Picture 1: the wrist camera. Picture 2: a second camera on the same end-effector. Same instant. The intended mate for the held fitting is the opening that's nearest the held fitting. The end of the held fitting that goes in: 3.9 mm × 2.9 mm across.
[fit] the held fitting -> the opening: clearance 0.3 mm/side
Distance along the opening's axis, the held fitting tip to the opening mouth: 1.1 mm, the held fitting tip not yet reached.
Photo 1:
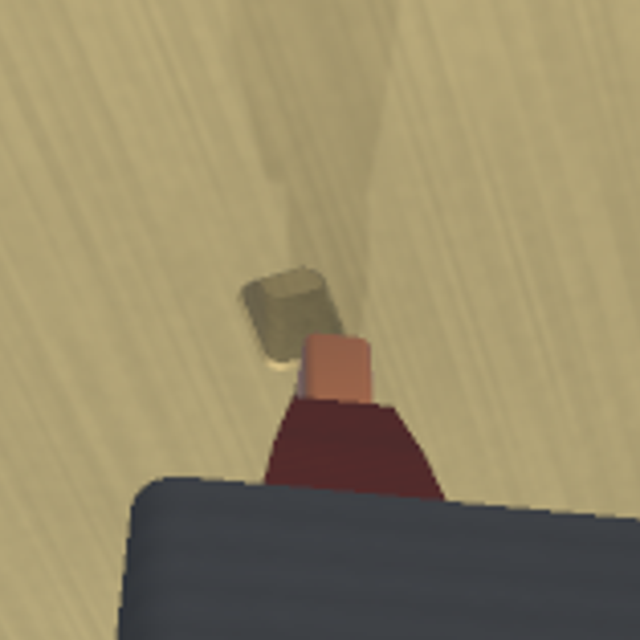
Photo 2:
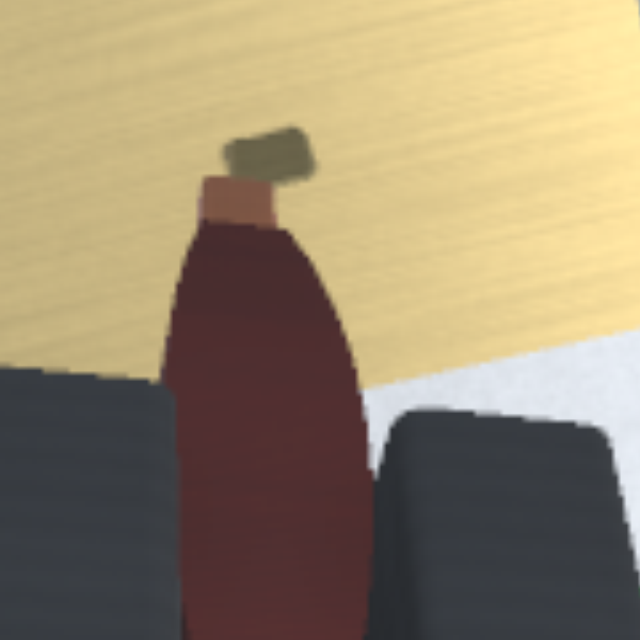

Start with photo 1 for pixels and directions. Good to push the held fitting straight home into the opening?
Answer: Not yet. Roll the held fitting 25° counterclockwise, as seen from its rear end. Shift the held fitting 2 mm left and 2 mm to the near side. Then push it straight in.

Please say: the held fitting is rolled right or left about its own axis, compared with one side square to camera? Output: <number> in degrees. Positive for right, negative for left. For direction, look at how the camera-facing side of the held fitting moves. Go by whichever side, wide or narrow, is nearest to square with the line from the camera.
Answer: +10
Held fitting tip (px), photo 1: (331, 370)
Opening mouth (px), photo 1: (292, 320)
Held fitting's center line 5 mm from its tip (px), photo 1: (335, 446)
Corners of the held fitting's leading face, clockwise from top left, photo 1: (304, 329), (372, 336), (358, 409), (292, 403)
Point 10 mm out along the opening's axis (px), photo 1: (296, 474)
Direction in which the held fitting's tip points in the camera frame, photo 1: [-0.03, -0.74, 0.67]
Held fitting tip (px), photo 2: (234, 197)
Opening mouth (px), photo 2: (268, 160)
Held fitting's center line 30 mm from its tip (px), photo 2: (258, 622)
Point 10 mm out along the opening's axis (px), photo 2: (277, 280)
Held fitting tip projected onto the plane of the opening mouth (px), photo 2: (234, 185)
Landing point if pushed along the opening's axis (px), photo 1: (331, 353)

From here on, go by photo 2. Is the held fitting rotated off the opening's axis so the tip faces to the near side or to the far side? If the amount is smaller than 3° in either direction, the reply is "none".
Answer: none

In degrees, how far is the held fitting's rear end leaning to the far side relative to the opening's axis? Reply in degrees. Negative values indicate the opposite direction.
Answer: 0
